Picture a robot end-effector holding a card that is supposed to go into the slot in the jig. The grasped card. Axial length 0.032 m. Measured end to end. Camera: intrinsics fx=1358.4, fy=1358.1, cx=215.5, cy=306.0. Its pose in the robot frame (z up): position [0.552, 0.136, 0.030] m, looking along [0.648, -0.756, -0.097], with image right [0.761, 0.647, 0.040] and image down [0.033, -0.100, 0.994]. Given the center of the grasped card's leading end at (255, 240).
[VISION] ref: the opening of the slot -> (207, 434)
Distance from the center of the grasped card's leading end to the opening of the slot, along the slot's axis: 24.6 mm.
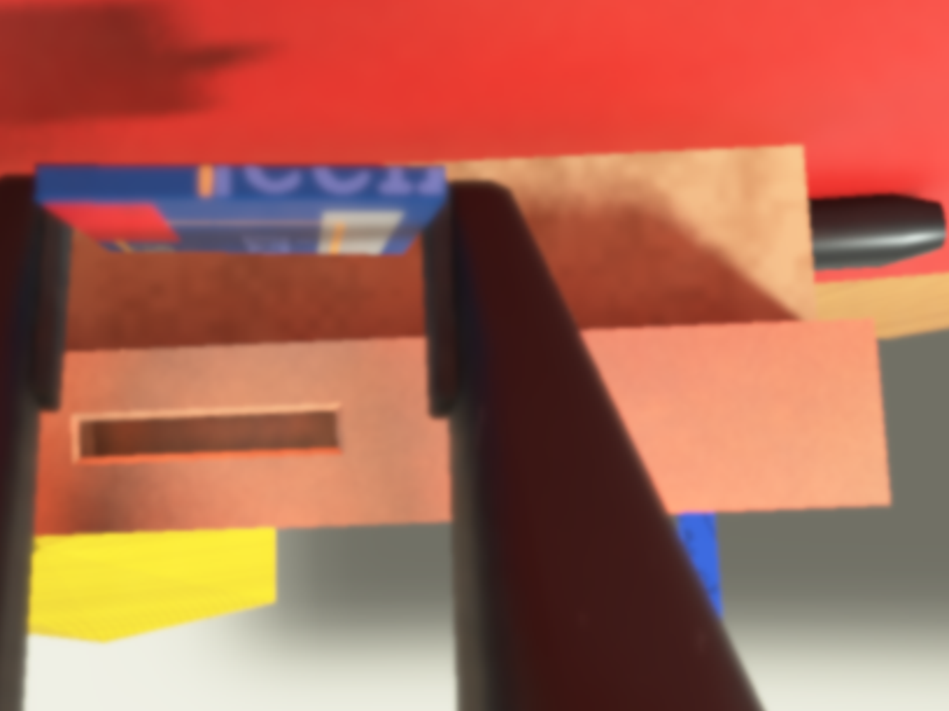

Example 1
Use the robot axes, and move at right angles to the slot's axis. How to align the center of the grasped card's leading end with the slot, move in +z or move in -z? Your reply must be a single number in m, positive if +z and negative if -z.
0.0155
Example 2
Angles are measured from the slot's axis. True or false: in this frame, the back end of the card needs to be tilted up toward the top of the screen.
True
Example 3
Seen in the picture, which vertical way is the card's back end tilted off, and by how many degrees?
Down, 2°
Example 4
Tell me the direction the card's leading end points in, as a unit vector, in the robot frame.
[0.69, -0.72, -0.04]
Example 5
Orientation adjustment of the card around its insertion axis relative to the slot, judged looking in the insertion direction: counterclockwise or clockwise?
counterclockwise
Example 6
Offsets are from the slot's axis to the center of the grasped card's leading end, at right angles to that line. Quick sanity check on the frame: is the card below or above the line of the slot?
Above
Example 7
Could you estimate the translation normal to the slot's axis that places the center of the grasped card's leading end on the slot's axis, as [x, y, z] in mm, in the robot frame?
[-4.2, -3.8, 15.5]
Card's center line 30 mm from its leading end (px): (239, 186)
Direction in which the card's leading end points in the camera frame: [0.06, 0.06, 1.00]
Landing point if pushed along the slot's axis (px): (257, 275)
